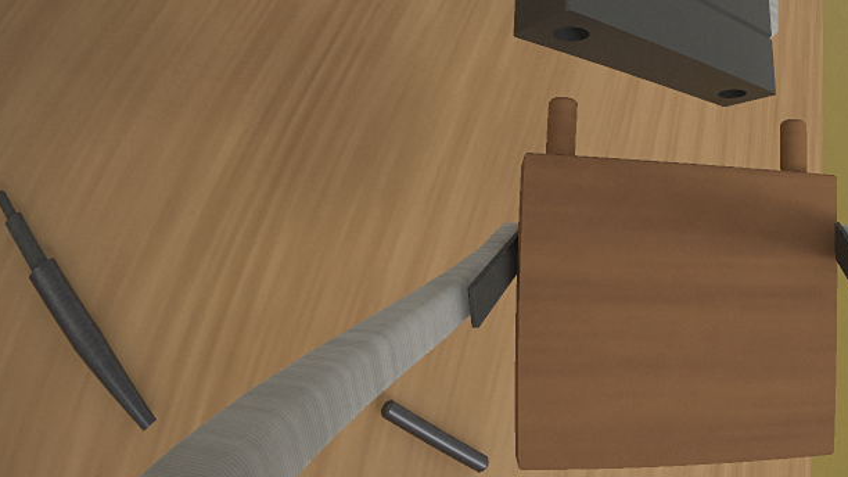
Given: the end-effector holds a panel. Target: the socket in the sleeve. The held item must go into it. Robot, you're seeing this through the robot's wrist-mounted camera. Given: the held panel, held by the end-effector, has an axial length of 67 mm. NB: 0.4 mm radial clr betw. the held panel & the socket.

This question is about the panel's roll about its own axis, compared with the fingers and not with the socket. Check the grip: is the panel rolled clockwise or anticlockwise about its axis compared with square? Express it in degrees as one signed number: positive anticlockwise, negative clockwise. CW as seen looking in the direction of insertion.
-17
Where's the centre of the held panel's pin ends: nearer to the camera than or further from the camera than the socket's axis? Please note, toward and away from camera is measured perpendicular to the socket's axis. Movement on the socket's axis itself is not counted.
further
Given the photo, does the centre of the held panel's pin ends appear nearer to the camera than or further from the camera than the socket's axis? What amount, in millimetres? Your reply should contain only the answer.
5.0 mm further
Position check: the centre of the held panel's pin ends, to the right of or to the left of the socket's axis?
right
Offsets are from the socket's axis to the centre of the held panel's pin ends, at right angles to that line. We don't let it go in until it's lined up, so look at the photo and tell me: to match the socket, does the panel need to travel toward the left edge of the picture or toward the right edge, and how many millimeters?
Toward the left edge, 3.9 mm
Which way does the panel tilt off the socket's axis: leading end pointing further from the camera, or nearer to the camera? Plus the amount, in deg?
1° nearer
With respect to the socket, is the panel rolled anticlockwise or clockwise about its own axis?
anticlockwise
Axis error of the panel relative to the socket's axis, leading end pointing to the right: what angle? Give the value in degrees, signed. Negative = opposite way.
3
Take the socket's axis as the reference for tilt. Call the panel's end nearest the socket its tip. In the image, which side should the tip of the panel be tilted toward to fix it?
Left
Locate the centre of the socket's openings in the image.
[661, 67]
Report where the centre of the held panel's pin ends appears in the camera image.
[683, 110]
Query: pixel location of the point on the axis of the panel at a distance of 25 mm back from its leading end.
[681, 238]
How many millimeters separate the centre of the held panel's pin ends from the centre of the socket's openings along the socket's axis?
7.3 mm
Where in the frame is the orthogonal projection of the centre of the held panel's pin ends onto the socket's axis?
[662, 103]
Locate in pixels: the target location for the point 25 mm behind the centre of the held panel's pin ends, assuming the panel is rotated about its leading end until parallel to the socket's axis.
[688, 238]
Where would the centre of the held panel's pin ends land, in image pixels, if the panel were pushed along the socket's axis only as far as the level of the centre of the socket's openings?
[682, 75]
